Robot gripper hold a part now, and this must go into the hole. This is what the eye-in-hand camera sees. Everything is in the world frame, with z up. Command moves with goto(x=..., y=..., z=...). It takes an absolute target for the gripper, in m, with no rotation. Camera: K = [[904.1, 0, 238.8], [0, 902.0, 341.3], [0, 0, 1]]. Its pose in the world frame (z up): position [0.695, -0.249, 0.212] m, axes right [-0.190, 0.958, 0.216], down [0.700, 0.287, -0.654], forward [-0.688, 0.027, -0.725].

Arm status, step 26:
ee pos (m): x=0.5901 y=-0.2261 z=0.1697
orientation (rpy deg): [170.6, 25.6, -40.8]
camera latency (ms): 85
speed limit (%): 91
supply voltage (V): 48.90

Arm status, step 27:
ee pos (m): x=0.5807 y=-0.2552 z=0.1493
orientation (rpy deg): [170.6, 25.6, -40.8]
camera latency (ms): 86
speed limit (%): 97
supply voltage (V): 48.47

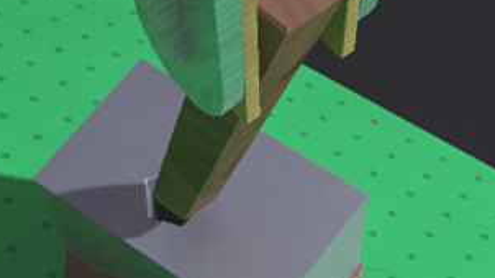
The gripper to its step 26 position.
goto(x=0.5901, y=-0.2261, z=0.1697)
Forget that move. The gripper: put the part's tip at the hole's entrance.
goto(x=0.5751, y=-0.2578, z=0.1413)
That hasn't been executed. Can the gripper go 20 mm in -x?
goto(x=0.5607, y=-0.2552, z=0.1493)
